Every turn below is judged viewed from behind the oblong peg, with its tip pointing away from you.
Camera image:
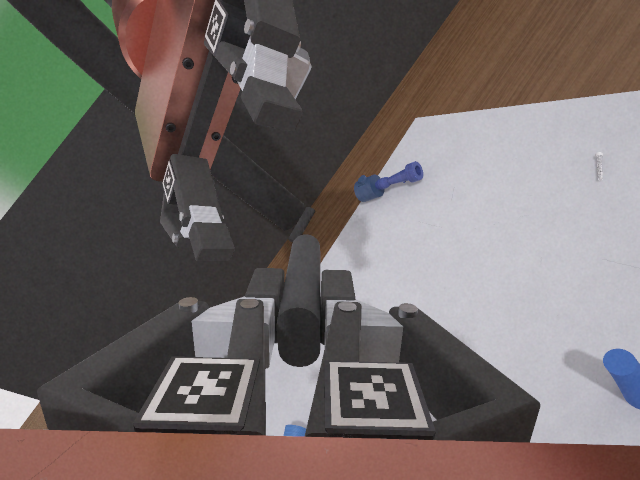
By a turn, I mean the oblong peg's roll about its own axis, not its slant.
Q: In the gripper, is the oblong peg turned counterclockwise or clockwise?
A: Counterclockwise

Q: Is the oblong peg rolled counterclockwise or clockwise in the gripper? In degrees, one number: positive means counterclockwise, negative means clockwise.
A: 3
